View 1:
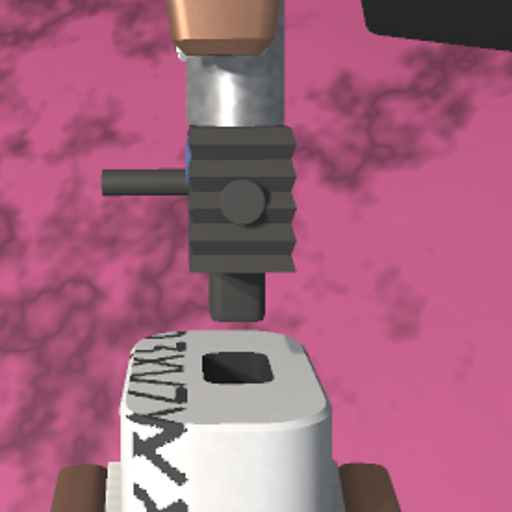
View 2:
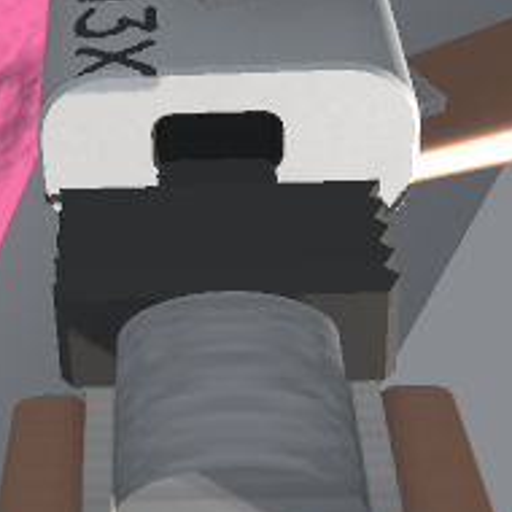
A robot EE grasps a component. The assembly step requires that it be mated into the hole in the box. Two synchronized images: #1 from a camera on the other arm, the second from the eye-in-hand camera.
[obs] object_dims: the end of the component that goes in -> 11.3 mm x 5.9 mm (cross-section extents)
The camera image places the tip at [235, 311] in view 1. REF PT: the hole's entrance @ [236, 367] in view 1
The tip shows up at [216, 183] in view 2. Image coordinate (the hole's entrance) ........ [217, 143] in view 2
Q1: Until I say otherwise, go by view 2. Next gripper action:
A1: It's lined up and straight, so guide it straight in.
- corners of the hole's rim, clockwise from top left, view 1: [205, 353], [262, 352], [271, 382], [207, 383]
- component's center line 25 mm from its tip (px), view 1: [235, 86]
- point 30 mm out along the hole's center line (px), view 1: [233, 97]
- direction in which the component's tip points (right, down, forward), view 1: [0.01, 1.00, 0.05]
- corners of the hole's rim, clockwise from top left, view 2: [155, 118], [279, 113], [279, 168], [157, 172]
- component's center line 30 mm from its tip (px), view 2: [233, 424]
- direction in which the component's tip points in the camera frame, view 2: [0.02, -0.48, 0.87]
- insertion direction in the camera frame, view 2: [0.02, -0.49, 0.87]
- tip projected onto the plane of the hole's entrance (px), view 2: [213, 143]
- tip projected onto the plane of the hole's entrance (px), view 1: [236, 366]
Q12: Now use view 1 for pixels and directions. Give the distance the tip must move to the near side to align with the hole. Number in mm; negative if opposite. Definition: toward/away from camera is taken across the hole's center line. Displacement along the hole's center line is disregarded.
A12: 0.4
